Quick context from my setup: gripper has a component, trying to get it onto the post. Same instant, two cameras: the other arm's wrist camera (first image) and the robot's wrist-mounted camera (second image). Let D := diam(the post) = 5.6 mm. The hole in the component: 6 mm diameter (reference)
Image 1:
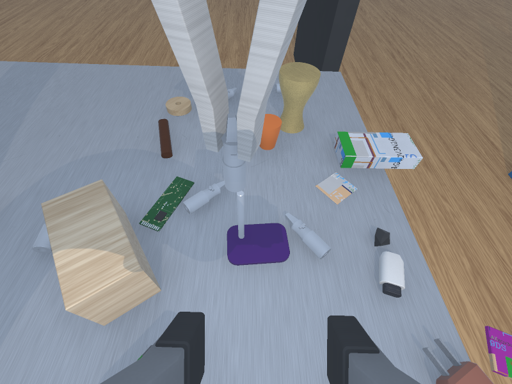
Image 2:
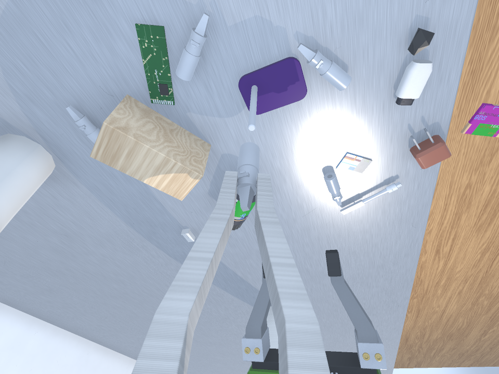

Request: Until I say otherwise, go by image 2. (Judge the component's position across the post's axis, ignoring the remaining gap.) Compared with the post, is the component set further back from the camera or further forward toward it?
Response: Further back

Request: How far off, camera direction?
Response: 6.8 mm too far from the camera.
